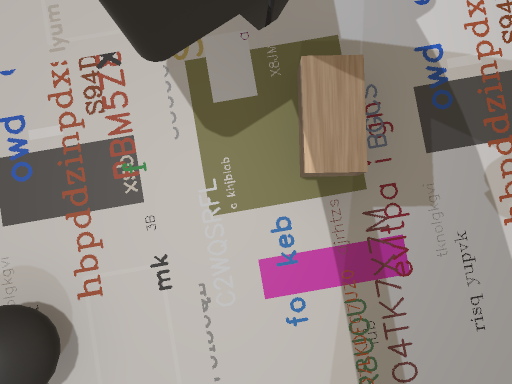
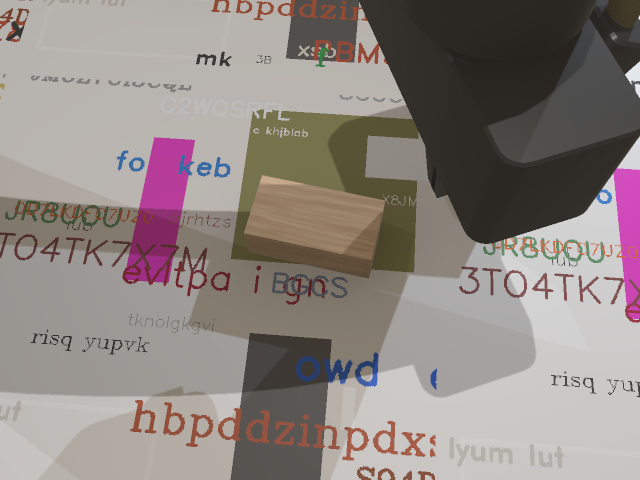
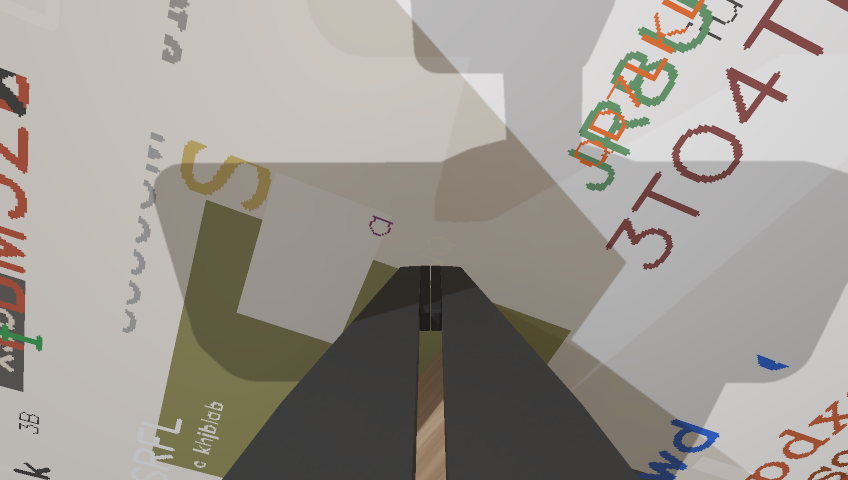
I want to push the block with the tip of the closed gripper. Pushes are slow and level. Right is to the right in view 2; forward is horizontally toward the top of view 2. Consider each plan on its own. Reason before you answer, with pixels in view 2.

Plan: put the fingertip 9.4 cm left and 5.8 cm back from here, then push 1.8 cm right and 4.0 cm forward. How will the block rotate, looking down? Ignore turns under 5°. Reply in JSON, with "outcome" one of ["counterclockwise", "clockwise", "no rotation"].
Center of mass: (315, 226)
Path: (263, 287) to (298, 218)
Looking along the push, its line passes 1.1 cm left of the center of mass.
Pushing on the left turns it clockwise.
Answer: {"outcome": "clockwise"}

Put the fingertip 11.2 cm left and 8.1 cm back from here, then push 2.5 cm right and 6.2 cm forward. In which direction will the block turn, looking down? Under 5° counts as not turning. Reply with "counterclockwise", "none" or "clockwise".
Center of mass: (315, 226)
Path: (226, 329) to (278, 219)
Looking along the push, its line passes 2.0 cm left of the center of mass.
Pushing on the left turns it clockwise.
Answer: clockwise

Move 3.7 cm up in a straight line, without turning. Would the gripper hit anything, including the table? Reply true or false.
Path of the gripper's tip: (436, 188) to (446, 152)
Height above the table: 1.4 cm to 5.1 cm
Nothing is in the way.
Answer: false
